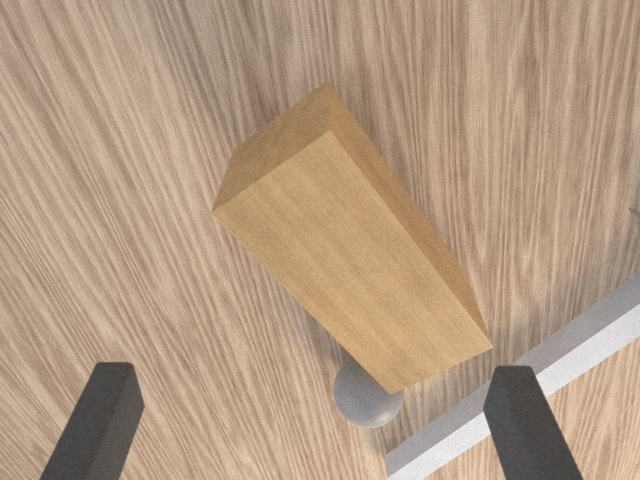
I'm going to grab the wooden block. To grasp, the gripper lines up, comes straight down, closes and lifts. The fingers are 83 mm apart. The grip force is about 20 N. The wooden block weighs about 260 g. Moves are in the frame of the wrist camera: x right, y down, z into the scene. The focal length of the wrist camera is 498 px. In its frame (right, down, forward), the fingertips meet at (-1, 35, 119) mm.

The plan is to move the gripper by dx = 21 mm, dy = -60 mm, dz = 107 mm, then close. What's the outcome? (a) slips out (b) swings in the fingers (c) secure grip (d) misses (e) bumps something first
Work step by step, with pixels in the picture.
Open fingertips: (271, 183) and (454, 186)
Their height above the table: 23 mm
Way in: a finger hits the wooden block at (260, 209).
Answer: e
